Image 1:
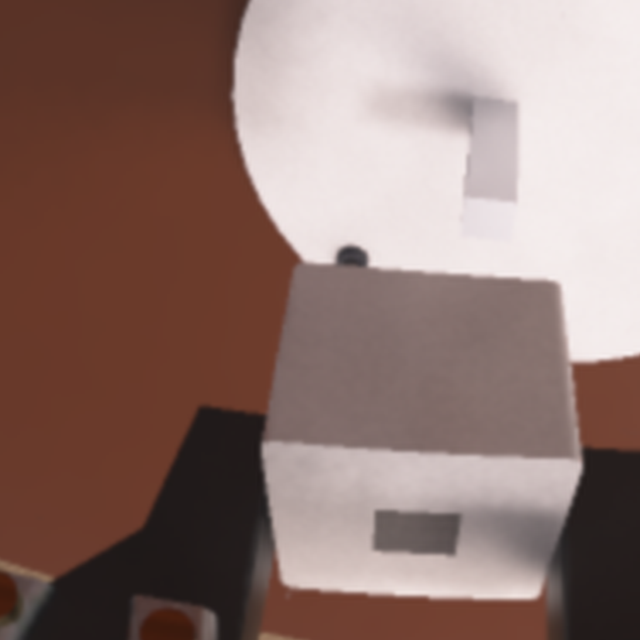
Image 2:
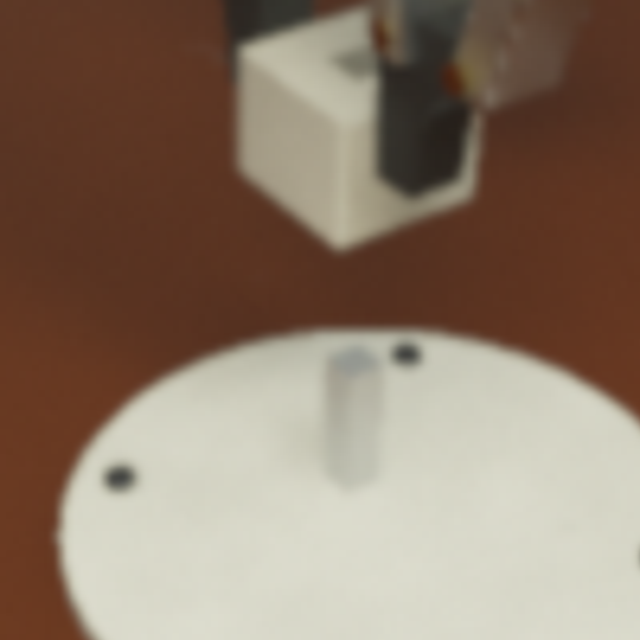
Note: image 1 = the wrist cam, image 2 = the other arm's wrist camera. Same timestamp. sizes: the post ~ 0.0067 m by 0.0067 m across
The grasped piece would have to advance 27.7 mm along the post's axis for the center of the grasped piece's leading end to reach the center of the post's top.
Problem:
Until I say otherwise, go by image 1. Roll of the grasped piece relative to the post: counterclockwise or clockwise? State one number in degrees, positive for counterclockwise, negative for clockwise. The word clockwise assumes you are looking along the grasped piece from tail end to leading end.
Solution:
0
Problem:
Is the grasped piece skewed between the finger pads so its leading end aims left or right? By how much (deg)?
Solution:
left, 3°
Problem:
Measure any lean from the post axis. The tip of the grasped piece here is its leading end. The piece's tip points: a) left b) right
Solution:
a
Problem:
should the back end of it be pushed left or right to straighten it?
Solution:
left
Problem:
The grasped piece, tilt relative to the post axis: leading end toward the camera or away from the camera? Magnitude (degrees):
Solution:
0°
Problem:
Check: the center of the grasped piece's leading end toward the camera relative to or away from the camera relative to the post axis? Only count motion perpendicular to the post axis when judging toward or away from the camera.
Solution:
toward
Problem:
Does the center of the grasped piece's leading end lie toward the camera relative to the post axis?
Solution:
yes
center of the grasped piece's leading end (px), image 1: [421, 358]
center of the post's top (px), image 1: [488, 220]
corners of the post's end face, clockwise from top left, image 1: [465, 197], [518, 203], [510, 242], [460, 236]
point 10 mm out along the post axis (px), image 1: [486, 274]
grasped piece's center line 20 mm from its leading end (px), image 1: [416, 527]
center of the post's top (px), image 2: [355, 360]
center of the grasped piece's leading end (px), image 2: [354, 181]
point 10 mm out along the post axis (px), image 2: [357, 308]
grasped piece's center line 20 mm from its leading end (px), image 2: [361, 66]
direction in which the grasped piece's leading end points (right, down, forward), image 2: [0.03, 0.69, 0.72]
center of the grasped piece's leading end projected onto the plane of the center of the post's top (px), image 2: [349, 332]
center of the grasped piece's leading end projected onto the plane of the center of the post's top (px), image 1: [440, 190]
